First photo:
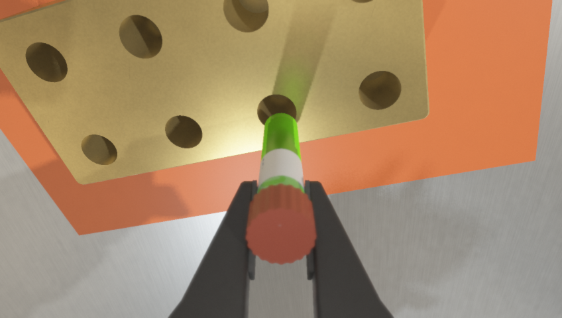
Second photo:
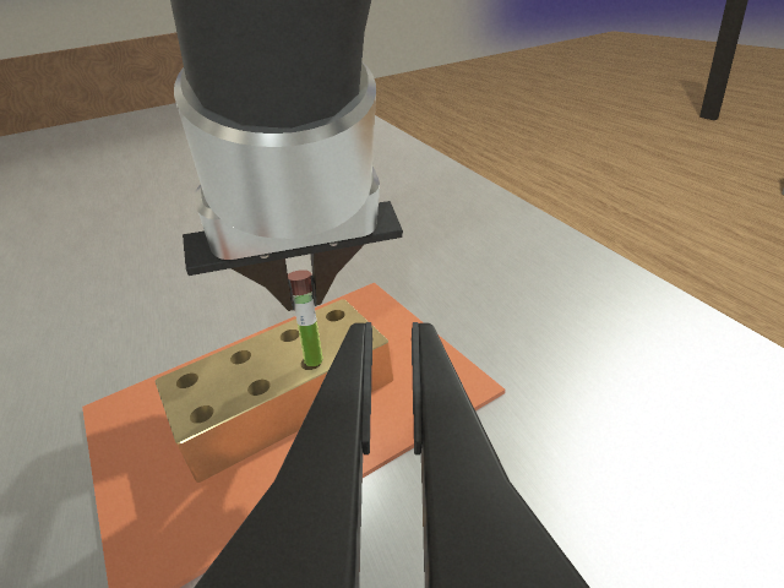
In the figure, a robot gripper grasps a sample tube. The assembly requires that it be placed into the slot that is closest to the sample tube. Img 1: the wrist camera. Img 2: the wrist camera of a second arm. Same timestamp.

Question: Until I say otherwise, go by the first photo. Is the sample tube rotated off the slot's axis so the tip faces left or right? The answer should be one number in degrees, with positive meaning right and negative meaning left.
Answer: -3
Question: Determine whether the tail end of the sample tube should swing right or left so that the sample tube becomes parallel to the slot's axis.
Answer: left
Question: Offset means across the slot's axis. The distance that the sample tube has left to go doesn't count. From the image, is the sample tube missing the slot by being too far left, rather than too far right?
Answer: No
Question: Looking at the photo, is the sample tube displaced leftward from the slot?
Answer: No
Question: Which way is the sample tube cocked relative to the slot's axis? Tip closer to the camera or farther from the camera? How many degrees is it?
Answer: 7 deg farther
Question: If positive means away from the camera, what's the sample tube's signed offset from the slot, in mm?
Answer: +3.8 mm
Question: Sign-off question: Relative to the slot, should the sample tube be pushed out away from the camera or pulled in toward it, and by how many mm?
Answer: In toward the camera, 3.8 mm
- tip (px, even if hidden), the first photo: [281, 127]
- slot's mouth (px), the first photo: [276, 112]
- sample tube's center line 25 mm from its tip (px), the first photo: [281, 160]
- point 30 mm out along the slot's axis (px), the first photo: [269, 159]
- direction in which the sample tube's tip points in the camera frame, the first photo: [0.00, -0.45, 0.89]
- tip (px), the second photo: [313, 361]
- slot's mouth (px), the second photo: [311, 362]
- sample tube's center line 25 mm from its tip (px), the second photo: [308, 327]
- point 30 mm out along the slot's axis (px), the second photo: [301, 325]
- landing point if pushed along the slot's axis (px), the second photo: [315, 365]
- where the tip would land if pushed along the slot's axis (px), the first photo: [281, 123]
